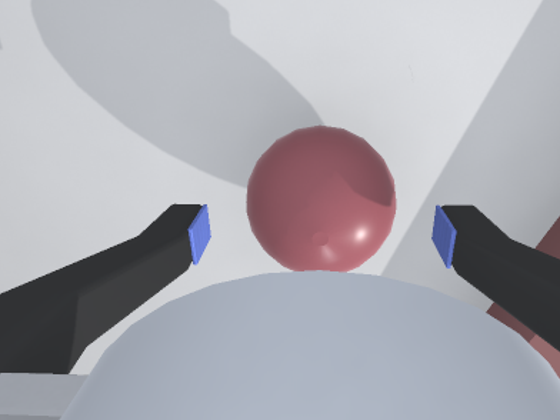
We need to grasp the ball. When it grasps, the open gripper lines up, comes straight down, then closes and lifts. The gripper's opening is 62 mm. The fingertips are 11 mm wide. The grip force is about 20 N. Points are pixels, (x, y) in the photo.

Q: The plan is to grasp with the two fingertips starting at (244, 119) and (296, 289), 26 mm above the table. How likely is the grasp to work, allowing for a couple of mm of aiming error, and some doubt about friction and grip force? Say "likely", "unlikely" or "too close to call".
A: too close to call
